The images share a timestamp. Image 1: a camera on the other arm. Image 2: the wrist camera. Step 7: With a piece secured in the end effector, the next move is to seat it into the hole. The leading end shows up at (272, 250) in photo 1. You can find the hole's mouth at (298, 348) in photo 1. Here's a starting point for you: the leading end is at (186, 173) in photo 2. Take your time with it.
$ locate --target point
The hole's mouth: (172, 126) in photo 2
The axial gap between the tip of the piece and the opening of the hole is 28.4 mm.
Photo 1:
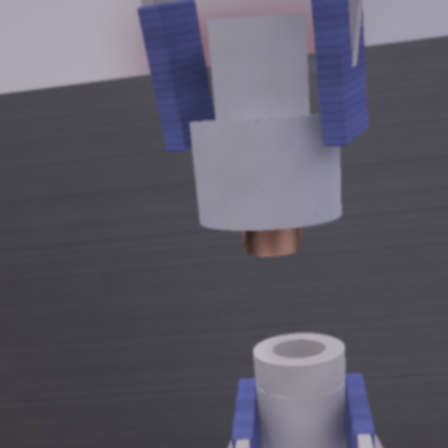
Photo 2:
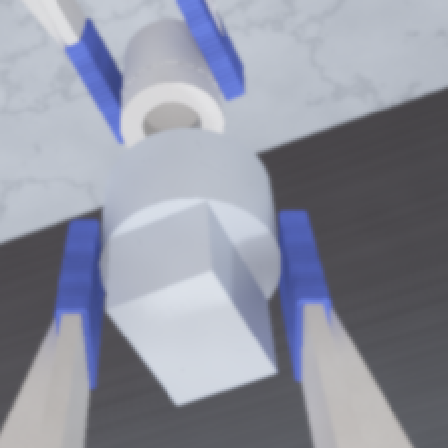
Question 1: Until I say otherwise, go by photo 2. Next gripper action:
Shift the piece 2.9 mm left and 6.7 mm farther from the camera. Then push it straight in.
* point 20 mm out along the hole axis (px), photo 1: (295, 277)
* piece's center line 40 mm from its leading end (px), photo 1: (261, 72)
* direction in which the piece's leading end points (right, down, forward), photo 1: [0.05, 0.92, 0.39]
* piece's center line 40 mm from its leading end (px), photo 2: (192, 304)
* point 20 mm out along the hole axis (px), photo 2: (173, 175)
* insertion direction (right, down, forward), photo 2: [-0.01, -0.61, 0.79]
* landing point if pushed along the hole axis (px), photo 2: (183, 102)
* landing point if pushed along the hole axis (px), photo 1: (279, 356)
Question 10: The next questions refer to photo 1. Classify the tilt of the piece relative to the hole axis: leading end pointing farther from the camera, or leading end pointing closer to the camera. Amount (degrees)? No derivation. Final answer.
0°
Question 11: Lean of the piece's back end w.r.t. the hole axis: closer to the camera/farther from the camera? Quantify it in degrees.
0°
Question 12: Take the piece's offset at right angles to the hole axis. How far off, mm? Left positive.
5.4 mm
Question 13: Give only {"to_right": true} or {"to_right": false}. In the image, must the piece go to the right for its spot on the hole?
{"to_right": true}
